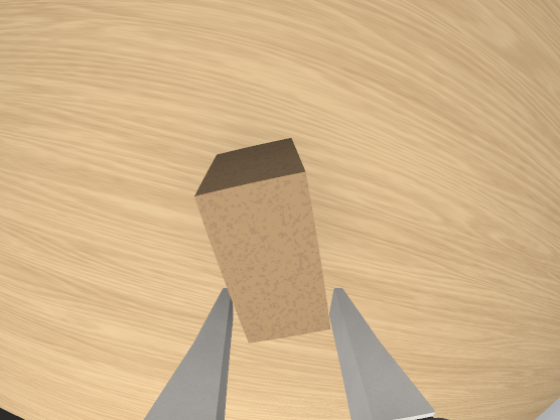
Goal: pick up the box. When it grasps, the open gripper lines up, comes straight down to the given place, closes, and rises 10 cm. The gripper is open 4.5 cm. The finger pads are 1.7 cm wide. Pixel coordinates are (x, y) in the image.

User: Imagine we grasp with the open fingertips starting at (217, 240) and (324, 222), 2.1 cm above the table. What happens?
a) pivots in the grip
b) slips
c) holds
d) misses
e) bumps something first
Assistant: c
